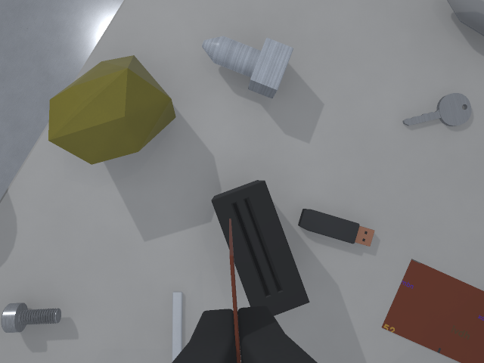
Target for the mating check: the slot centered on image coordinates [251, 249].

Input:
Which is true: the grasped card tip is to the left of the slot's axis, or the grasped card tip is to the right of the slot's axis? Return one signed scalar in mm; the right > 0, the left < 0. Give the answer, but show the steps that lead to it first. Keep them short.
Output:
Tip at (234, 280), slot at (251, 249)
Gap along the axis ≈ 52.6 mm
Pushed straight in, it lands at (232, 257)
Its miss has a component of 18.7 px to the left
Scale that way ≈ 1.78 px/mm
Offset = 18.7 / 1.78 = 10.5 mm
=> -10.5
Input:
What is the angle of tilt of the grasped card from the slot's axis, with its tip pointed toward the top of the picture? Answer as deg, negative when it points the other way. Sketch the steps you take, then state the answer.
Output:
Tip at (234, 280)
50 mm back along its center line: (236, 319)
If it were straight, that would be at (237, 319)
The difference has a component of 0.3 px toward the bottom of the picture
At about 3.19 px/mm, that's 0.3 / 3.19 = 0.1 mm
Its tail end leans asin(0.1 / 50) = 0° that way
=> 0
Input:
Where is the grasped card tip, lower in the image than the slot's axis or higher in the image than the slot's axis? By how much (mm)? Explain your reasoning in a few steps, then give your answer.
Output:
Tip at (234, 280), slot at (251, 249)
Gap along the axis ≈ 52.6 mm
Pushed straight in, it lands at (232, 257)
Its miss has a component of 7.5 px toward the bottom of the picture
Scale that way ≈ 1.78 px/mm
Offset = 7.5 / 1.78 = 4.2 mm
=> lower, 4.2 mm
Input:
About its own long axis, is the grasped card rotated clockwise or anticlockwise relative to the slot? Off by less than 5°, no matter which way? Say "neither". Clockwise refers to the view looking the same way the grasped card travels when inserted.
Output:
clockwise
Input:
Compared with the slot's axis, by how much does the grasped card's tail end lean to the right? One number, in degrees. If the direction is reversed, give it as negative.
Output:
0
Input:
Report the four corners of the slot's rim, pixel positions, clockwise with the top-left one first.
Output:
(232, 204), (236, 203), (269, 294), (266, 296)
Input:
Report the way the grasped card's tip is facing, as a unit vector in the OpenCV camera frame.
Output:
[-0.03, 0.00, 1.00]
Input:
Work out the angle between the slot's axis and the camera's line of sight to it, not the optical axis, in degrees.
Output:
10°
